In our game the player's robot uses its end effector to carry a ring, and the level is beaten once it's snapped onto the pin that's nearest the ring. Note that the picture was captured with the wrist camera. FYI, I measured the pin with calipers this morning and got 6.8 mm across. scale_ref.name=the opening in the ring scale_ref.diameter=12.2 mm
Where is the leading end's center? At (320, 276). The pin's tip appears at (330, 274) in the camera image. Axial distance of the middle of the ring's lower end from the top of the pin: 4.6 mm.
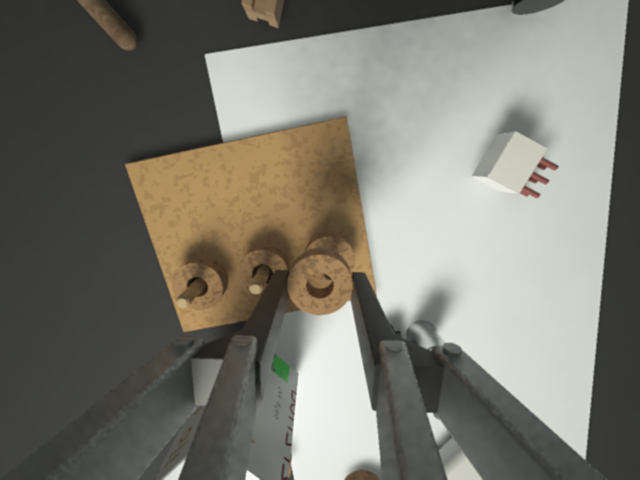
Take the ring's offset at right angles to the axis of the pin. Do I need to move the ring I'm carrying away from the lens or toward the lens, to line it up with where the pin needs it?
I need to move it away from the lens.
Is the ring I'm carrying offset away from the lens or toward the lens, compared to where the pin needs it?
It's offset toward the lens.
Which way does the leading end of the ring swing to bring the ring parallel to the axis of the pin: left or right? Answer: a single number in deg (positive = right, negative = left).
-1
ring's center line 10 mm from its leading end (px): (319, 284)
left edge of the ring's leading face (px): (290, 277)
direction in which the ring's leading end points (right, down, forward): [0.01, -0.26, 0.97]
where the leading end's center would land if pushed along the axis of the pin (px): (320, 273)
